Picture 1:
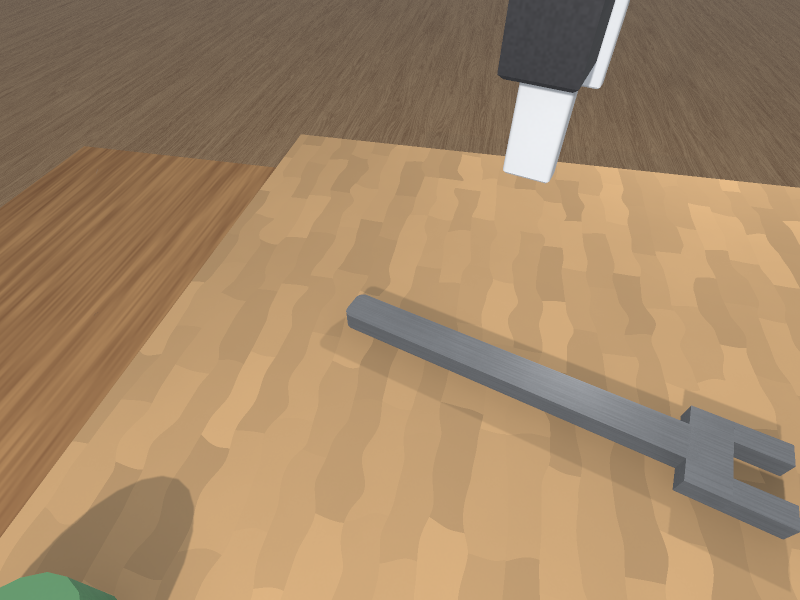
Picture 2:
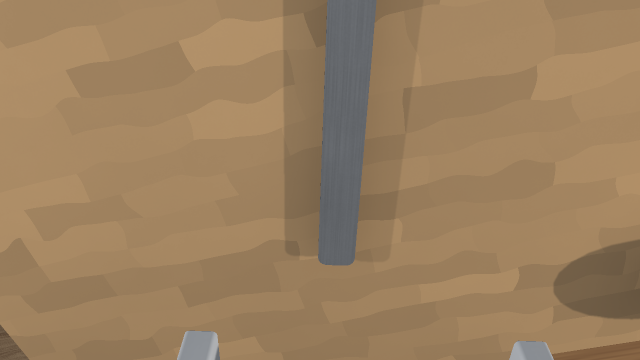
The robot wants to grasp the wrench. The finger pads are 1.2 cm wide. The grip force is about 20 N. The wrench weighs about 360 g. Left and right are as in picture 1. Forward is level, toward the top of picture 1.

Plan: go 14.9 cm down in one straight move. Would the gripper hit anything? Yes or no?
Yes
